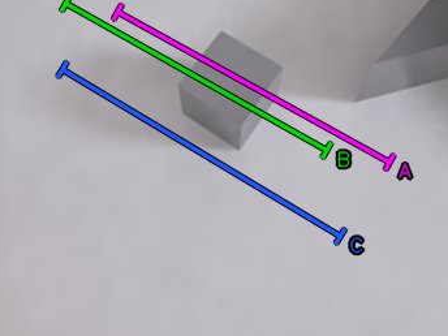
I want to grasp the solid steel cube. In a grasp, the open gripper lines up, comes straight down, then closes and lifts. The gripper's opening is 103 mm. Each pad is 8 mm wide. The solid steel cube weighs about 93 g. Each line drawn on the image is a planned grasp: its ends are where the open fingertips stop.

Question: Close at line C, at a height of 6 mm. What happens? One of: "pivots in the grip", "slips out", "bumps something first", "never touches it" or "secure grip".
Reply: never touches it
